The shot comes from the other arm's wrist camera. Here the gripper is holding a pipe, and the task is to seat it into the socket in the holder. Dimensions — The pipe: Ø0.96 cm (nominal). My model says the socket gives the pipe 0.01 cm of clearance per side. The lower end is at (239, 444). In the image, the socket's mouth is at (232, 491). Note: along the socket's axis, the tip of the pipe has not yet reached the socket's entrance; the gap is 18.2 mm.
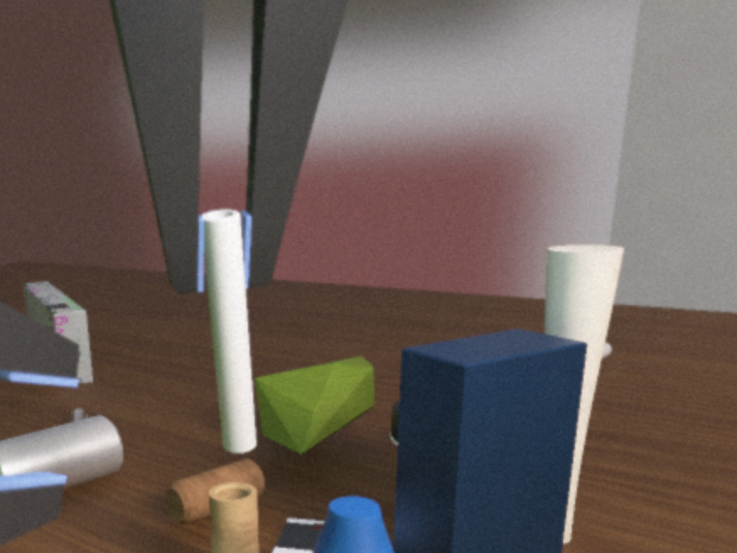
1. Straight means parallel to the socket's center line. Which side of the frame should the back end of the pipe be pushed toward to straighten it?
Right
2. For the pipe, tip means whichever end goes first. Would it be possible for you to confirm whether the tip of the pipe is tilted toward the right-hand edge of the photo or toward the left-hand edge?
It is tilted toward the right-hand edge.
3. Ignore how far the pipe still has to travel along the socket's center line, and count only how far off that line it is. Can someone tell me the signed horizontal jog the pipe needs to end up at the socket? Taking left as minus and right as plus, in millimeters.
-2 mm
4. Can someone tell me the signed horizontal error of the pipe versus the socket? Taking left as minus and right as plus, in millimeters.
+2 mm
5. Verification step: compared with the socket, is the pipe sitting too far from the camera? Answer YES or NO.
NO
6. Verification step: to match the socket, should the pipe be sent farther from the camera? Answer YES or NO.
YES
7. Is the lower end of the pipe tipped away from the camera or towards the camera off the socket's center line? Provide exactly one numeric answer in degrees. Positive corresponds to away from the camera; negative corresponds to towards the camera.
11
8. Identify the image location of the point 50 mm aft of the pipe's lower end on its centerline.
(225, 276)
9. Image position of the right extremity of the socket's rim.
(248, 491)
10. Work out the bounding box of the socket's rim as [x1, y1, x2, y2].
[216, 485, 248, 498]
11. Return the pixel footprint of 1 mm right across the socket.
3.3
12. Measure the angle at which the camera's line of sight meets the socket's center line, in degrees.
66°
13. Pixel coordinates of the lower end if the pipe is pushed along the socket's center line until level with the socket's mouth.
(241, 501)
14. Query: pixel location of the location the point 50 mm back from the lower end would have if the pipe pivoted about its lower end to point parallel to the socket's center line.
(233, 267)
